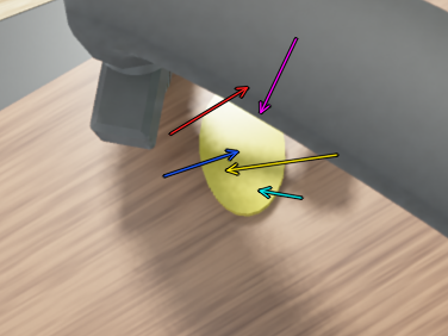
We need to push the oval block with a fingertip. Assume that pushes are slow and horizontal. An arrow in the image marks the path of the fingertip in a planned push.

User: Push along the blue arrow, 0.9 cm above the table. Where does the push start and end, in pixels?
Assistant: From [164, 176] to [237, 151]

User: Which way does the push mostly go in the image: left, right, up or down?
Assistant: right

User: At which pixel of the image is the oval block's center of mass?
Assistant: [242, 150]

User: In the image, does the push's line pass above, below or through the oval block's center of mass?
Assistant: Through it

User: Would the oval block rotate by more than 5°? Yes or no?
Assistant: No
